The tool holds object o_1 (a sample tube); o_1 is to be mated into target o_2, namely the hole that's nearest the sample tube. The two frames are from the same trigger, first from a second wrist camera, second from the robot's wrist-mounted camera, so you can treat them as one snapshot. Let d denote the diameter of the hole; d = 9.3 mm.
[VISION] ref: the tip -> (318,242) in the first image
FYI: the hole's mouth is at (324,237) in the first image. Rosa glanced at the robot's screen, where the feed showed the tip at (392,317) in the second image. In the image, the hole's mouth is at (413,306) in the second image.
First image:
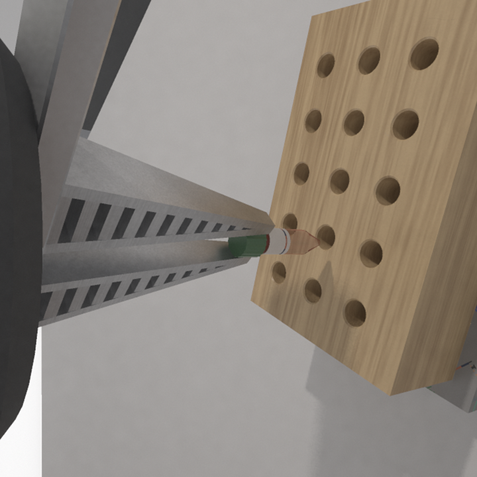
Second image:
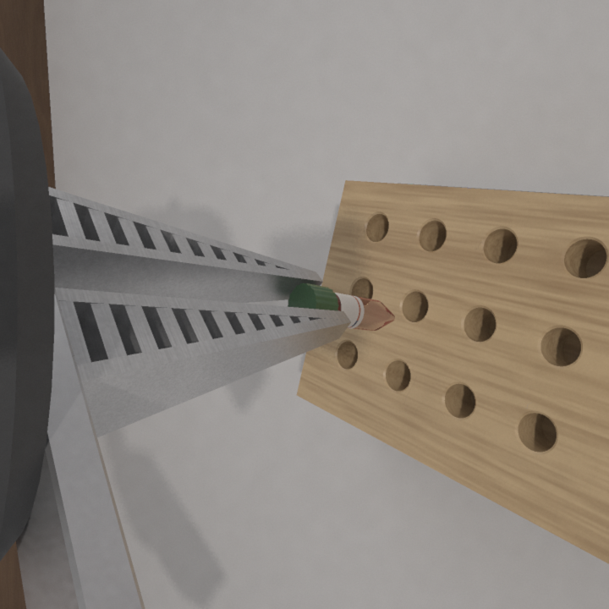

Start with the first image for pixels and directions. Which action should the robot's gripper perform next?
Shift the sample tube 2.1 mm toward the top of the picture and 4.0 mm away from the viewer. Then push it straight in.
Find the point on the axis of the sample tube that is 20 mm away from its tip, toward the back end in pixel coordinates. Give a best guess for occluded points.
(275,241)
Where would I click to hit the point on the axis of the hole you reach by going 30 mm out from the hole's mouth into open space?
(262,232)
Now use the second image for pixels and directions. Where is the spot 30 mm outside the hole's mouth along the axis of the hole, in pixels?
(346,295)
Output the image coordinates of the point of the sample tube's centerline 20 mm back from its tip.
(344,311)
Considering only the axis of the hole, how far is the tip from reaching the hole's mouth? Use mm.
7.5 mm
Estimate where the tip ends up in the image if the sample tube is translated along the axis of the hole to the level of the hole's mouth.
(407,319)
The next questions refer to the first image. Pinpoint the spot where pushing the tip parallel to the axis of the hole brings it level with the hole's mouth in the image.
(332,243)
